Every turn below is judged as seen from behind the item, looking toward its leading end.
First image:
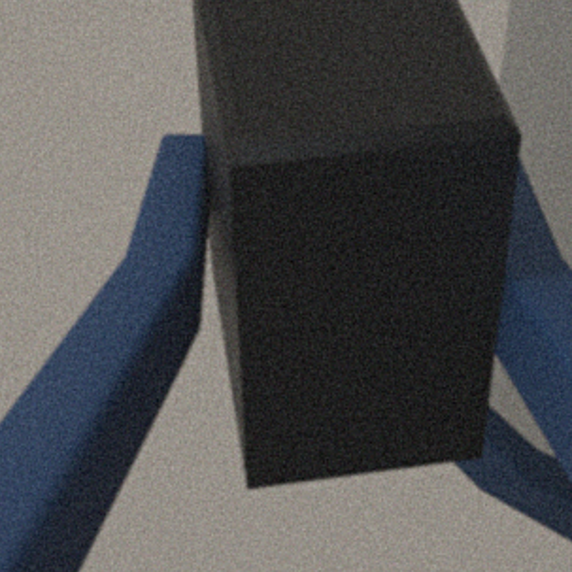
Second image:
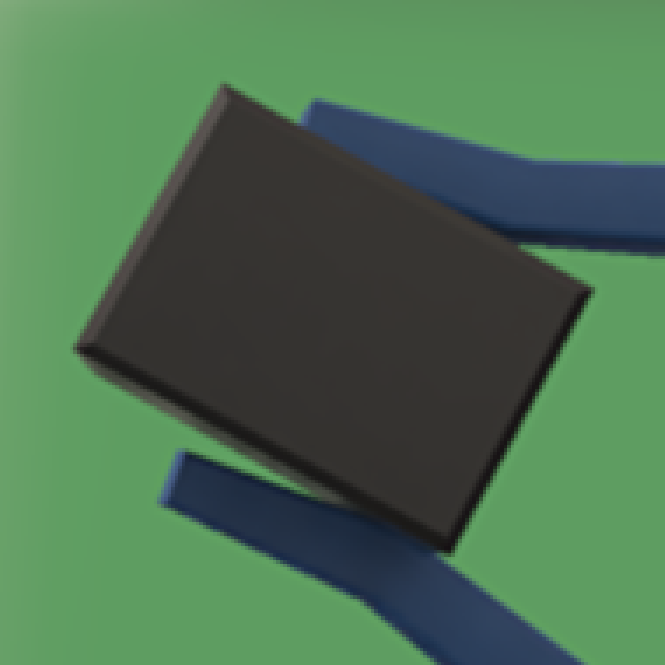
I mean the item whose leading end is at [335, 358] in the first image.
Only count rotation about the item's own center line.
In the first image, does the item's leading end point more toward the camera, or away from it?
Away
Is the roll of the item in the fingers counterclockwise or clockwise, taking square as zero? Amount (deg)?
Counterclockwise, 9°
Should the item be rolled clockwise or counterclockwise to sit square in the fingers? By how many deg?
Clockwise, 9°
